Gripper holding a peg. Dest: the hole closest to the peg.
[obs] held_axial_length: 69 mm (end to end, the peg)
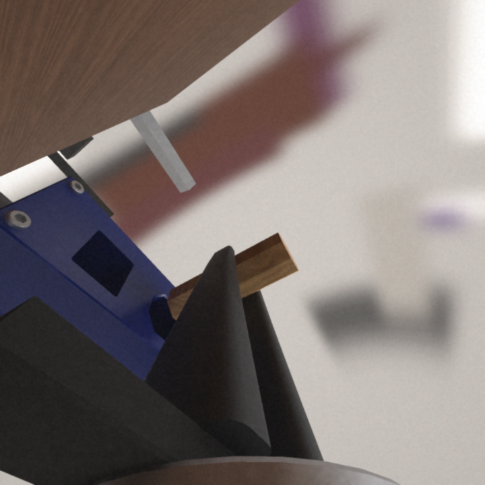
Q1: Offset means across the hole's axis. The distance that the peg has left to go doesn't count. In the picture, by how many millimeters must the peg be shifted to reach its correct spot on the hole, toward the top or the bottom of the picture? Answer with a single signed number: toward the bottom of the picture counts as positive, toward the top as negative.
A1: +2 mm
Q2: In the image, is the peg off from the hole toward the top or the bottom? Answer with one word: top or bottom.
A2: top
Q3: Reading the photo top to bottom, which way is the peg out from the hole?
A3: Toward the top
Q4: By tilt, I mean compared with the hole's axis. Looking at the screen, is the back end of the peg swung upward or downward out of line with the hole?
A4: upward
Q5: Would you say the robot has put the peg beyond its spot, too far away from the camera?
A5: Yes
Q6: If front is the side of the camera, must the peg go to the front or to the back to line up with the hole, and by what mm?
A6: To the front, 3 mm.
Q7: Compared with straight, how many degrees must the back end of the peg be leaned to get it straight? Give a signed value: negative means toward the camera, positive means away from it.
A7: +3°
